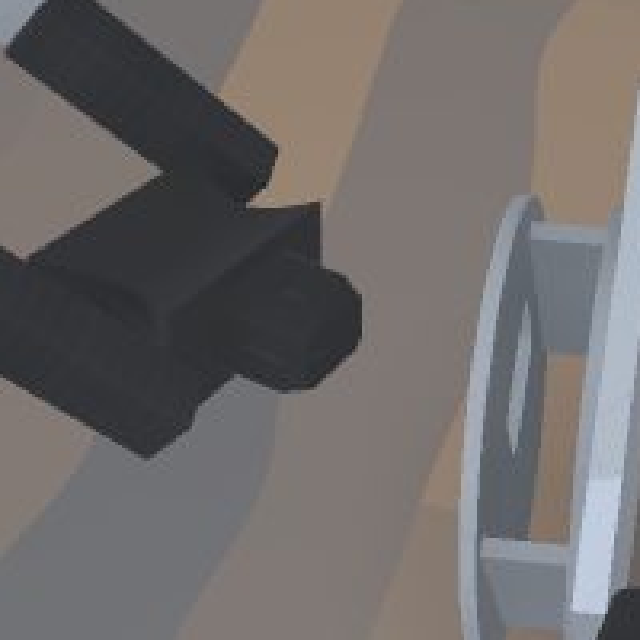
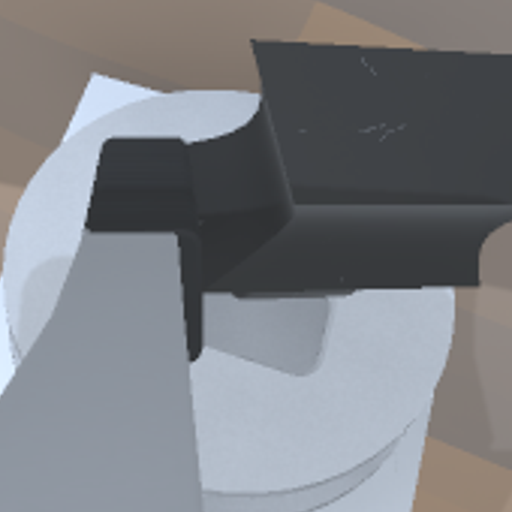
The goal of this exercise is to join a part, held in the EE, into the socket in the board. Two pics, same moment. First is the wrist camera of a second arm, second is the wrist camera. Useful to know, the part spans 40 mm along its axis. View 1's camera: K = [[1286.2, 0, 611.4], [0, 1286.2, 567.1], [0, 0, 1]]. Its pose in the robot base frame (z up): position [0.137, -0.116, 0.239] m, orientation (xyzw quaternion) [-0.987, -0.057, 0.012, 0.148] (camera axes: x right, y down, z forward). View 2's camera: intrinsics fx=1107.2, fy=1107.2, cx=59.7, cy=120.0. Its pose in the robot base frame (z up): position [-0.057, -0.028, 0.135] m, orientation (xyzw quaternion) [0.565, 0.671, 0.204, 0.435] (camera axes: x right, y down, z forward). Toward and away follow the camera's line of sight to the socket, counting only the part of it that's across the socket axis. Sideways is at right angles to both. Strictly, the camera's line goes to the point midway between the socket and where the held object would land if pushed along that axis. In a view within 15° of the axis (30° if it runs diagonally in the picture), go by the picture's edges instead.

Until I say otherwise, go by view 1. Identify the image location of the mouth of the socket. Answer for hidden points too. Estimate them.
(505, 377)

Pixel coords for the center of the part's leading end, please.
(335, 342)

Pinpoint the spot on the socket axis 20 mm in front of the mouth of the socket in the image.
(382, 364)

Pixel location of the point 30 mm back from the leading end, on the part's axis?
(174, 276)

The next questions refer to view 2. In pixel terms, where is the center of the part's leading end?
(272, 263)

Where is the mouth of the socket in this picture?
(256, 311)

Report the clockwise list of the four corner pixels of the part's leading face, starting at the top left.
(215, 230), (311, 229), (330, 297), (231, 300)

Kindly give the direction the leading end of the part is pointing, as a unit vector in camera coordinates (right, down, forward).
[-0.29, 0.50, 0.81]

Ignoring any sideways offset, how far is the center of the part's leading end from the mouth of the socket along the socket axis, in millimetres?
26.6 mm

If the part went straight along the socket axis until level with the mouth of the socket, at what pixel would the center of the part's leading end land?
(249, 342)

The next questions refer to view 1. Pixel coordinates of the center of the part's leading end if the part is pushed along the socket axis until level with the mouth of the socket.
(502, 359)

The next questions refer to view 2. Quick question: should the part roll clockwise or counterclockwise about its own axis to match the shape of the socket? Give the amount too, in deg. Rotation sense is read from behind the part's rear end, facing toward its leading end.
clockwise, 30 deg

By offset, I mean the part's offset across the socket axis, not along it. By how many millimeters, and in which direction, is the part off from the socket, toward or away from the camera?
5.8 mm toward the camera

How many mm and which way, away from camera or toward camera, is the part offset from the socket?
5.8 mm toward the camera.

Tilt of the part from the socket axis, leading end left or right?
left

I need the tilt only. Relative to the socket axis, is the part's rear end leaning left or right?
right

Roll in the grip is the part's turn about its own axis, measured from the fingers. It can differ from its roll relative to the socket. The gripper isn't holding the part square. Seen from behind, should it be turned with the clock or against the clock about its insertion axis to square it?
It should be turned with the clock.

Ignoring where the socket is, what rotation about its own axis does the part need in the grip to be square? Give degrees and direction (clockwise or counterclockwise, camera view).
10° clockwise

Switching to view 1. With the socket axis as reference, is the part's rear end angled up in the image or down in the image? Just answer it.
up

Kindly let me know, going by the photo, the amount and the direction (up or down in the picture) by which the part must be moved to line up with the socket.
Down, 2.7 mm
